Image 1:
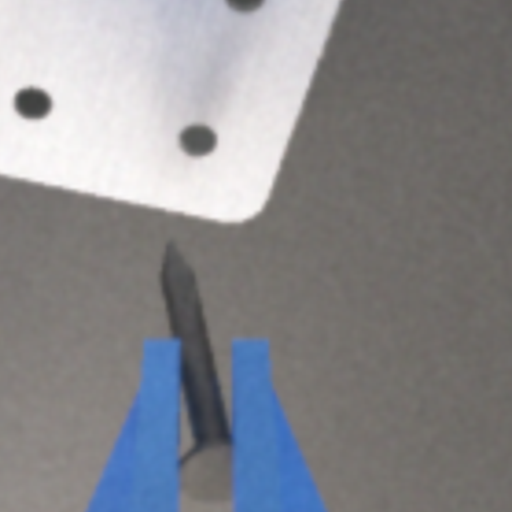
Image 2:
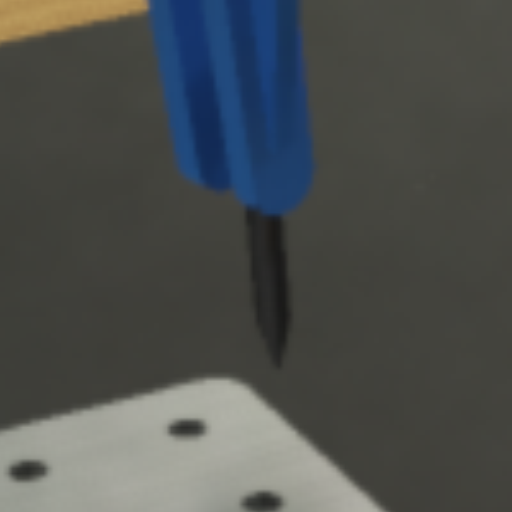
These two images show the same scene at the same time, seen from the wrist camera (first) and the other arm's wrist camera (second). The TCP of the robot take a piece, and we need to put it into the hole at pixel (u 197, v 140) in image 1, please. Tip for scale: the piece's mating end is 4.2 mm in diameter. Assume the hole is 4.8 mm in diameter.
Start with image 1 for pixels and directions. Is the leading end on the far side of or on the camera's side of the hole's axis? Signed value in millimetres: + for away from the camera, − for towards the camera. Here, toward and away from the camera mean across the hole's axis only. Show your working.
Image 1: leading end at x=169, y=242, hole at x=197, y=140
Image 2: leading end at x=277, y=368, hole at x=187, y=428
Let g be the gap along the axis, d the offset away from image 1's camera, and s the offset to the right in image 1
s ≈ -3.5 mm
In image 1 it looks 12.1 mm out along the axis: 0.56 g + 0.83 d + 0.01 s = 12.1
In image 2 it looks 6.4 mm out along the axis: 0.88 g + 0.29 d + 0.37 s = 6.4
Solving: g = 5.0 mm, d = 11.2 mm
Final answer: 11.2

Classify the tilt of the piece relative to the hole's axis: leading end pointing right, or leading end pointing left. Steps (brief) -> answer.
Leading end at x=169, y=242
30 mm back along its center line: x=209, y=425
If it were straight, that would be at x=169, y=415
The difference has a component of 39.9 px right
At about 9.32 px/mm, that's 39.9 / 9.32 = 4.3 mm
Its tail end leans asin(4.3 / 30) = 8° that way, so its leading end points left
Final answer: left

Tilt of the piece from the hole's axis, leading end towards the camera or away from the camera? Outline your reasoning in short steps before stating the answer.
If it were straight, the piece would be seen about 38° from end-on
It's seen about 42° from end-on
Its tail end leans 42 - 38 = 4° away from the camera, so its leading end points towards the camera
Final answer: towards

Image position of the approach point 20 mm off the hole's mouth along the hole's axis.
x=200, y=243

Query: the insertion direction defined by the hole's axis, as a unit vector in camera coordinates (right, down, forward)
[-0.02, -0.65, 0.76]

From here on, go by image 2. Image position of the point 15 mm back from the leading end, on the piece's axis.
x=266, y=245

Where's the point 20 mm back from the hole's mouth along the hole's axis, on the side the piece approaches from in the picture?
x=177, y=272

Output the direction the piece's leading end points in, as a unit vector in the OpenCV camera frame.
[0.07, 0.91, 0.41]

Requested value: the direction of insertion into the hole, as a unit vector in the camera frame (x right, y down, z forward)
[0.02, 0.84, 0.54]

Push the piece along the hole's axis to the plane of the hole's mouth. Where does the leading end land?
x=279, y=406

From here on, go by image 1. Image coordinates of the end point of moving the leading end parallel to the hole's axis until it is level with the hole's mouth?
x=169, y=217
